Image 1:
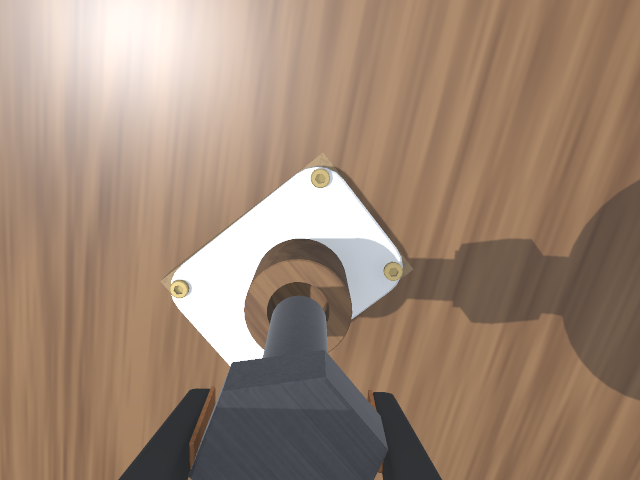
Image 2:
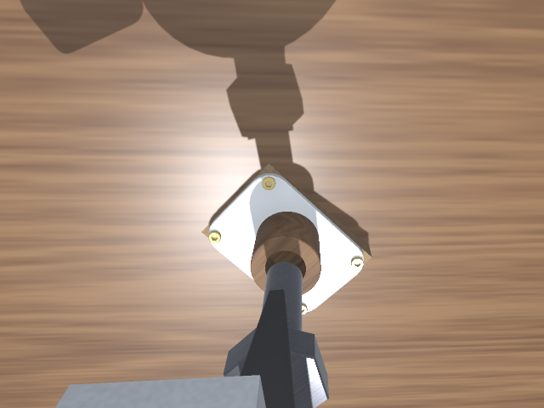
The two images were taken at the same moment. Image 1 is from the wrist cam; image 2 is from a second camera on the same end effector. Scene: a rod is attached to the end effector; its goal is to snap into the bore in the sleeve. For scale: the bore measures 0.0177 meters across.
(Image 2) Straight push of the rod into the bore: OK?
Yes. It's lined up and straight, so slide it straight in.
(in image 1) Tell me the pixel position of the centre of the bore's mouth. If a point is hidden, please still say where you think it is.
[298, 312]
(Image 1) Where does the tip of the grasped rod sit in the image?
[298, 319]
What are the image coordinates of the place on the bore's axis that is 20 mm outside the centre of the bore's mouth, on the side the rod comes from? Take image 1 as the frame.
[295, 341]
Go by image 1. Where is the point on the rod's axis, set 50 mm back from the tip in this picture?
[290, 426]
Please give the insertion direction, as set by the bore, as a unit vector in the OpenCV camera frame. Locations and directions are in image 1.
[-0.01, -0.22, 0.97]
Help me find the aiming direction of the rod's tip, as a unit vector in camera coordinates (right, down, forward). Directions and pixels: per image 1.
[-0.01, -0.22, 0.98]
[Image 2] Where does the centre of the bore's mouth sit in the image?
[285, 268]
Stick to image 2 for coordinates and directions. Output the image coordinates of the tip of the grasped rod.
[284, 275]
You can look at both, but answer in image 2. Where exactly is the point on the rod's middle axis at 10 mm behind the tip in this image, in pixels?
[283, 289]
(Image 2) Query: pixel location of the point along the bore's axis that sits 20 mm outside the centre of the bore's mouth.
[283, 295]
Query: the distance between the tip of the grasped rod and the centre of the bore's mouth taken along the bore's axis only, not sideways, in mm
6.1 mm
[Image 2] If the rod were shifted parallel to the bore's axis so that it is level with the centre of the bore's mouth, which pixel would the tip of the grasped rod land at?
[285, 268]
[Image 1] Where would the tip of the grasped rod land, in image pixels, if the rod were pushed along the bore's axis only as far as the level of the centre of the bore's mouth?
[299, 311]
